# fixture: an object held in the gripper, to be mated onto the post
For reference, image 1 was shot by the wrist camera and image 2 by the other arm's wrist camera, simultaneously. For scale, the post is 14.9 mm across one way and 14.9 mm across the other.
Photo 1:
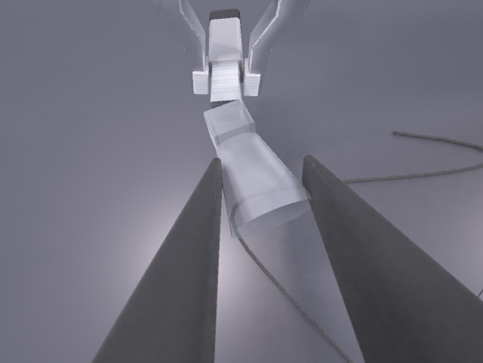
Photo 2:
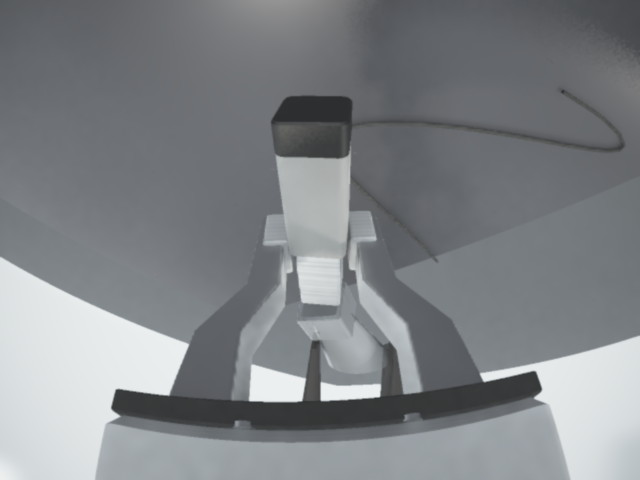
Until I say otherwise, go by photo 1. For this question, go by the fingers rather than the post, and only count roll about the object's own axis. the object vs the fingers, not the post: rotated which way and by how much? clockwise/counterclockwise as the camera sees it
counterclockwise, 6°
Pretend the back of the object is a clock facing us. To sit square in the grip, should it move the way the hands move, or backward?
It should move the way the hands move, 6°.
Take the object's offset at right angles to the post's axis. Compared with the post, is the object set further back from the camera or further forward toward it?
Further forward
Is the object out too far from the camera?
No
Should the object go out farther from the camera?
Yes
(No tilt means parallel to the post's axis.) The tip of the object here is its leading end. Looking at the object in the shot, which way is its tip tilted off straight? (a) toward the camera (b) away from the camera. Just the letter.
b
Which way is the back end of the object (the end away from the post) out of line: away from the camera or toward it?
Toward it
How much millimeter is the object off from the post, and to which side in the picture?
0.8 mm to the left
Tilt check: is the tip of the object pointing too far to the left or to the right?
left
